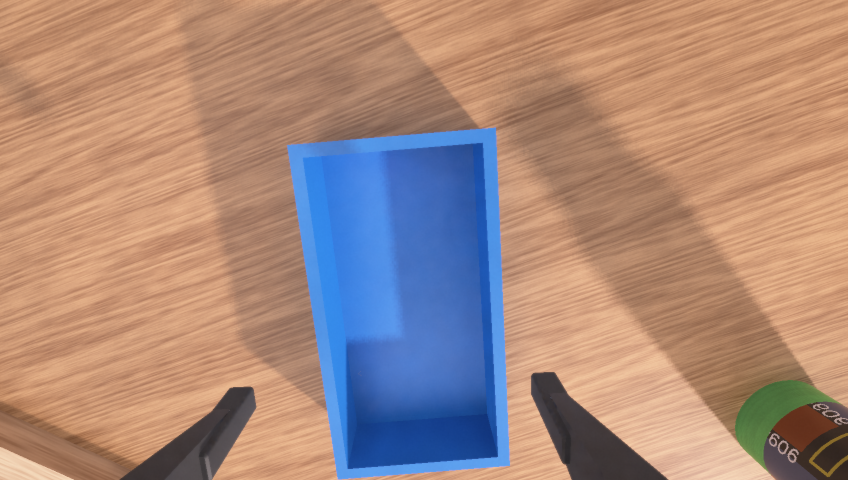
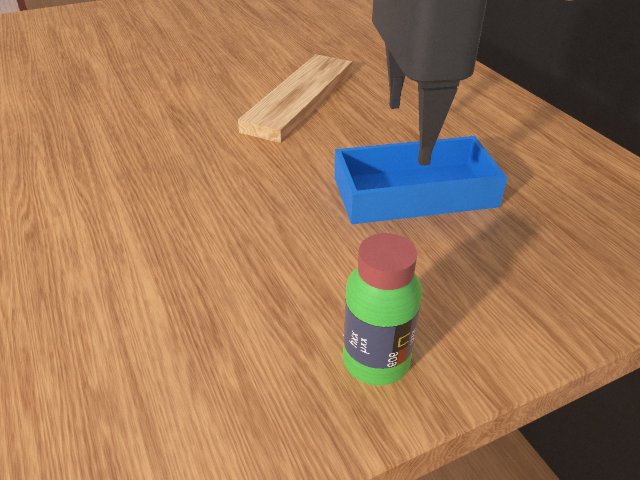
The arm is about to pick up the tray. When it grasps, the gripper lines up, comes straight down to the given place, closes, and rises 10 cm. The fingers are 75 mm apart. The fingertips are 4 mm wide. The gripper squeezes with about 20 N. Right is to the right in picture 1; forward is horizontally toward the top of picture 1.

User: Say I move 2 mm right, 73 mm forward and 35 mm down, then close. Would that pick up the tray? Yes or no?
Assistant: No

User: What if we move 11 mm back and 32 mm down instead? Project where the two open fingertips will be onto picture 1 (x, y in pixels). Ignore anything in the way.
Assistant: [292, 370] and [505, 360]

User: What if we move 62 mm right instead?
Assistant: [481, 395] and [754, 382]

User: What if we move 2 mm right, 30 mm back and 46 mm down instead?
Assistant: [310, 396] and [499, 386]
